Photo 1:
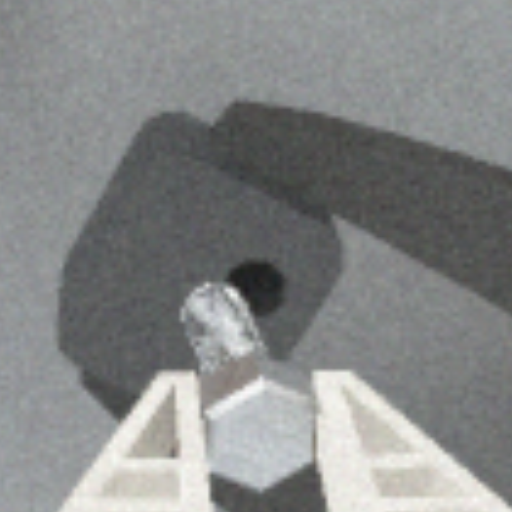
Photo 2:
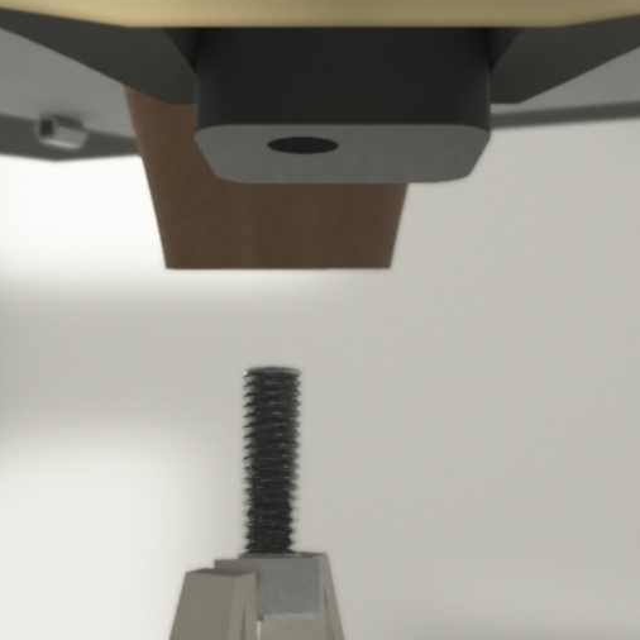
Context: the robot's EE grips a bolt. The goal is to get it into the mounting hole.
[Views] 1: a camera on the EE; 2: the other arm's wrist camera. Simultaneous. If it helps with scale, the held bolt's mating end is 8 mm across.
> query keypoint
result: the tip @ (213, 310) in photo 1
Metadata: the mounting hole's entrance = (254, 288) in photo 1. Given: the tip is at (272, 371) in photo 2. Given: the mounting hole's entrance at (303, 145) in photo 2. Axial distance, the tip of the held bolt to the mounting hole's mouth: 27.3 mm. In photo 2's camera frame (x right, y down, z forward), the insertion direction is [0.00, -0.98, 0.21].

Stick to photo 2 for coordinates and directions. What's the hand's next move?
Tilt the bolt's tail end 8.2° away from the viewer, pivoting on its tip. Move the bolt 3.5 mm to the right and 11.1 mm toward the viewer. Then guide it straight in.
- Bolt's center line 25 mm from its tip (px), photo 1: (254, 418)
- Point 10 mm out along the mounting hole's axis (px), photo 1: (260, 317)
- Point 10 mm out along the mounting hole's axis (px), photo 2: (302, 225)
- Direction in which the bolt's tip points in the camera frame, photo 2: [0.00, -0.94, 0.35]
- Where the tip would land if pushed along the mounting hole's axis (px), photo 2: (275, 165)
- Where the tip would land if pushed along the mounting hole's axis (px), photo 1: (202, 231)
